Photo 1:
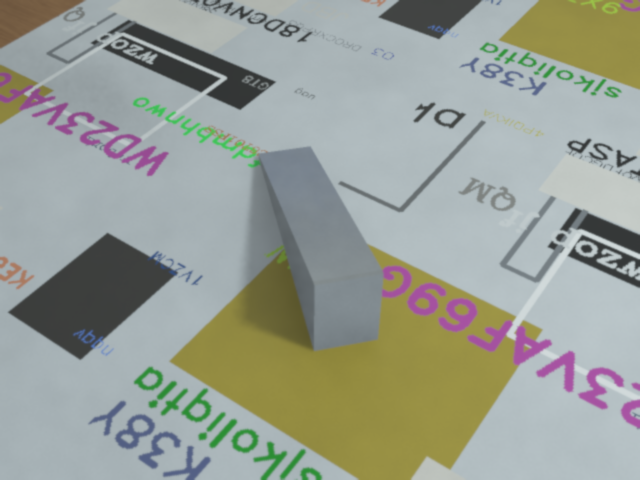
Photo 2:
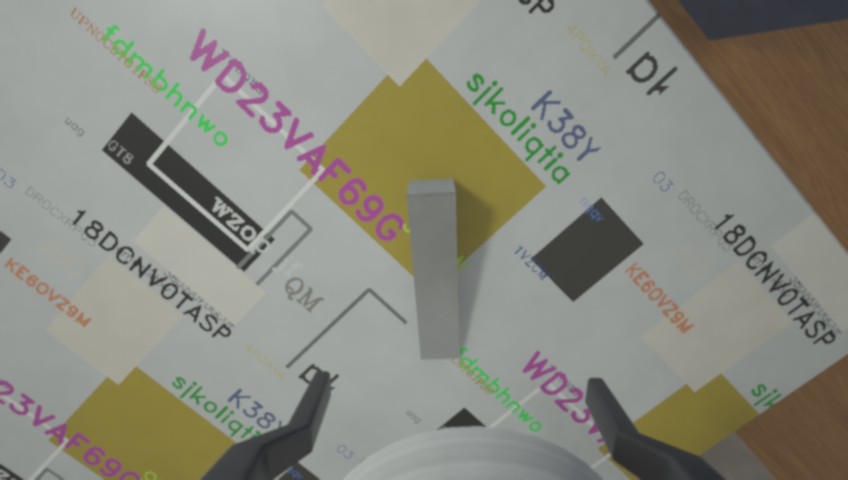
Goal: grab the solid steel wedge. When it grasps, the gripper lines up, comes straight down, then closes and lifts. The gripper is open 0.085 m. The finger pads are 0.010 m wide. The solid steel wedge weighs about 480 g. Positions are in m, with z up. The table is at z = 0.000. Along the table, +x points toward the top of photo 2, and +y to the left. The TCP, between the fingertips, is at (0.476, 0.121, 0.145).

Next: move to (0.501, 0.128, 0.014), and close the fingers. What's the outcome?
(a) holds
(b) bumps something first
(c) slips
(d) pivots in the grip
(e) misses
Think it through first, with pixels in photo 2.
Open fingertips: (361, 213) and (510, 216)
Their height above the table: 0.014 m
Way in: clear.
The fingers overlap it by 0.020 m from their tips.
Width at the pads: 0.025 m
Once gripped, the pads press on it head-on.
Weight: about 480 g
Center of mass: (434, 254), 0.024 m horizontally from the middle of where it's gripped
The pads can hold that.
Answer: a

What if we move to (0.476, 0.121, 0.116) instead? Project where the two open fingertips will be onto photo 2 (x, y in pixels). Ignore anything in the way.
(345, 341) and (563, 346)

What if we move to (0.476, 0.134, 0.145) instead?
(290, 384) and (545, 390)
